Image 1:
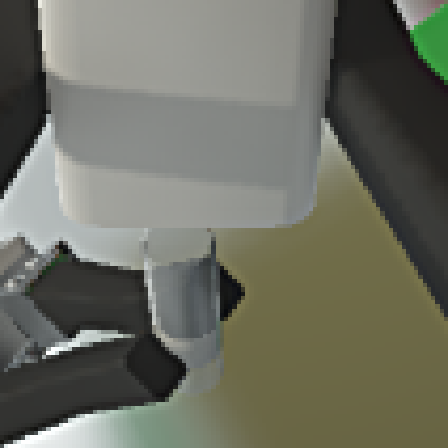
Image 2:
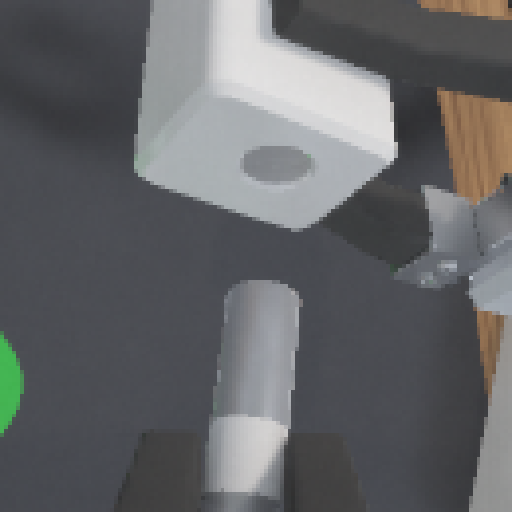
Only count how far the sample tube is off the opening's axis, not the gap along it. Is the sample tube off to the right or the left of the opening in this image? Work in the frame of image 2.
The left

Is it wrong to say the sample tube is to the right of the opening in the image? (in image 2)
Yes

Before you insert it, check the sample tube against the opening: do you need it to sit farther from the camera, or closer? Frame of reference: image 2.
Farther

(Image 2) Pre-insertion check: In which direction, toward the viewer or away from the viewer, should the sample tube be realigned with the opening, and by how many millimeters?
Away from the viewer, 1.1 mm

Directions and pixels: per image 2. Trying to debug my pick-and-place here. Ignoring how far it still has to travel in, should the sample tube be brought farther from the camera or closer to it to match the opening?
Farther

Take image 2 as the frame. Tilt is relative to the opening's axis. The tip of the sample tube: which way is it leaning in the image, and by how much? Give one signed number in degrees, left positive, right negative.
-5°
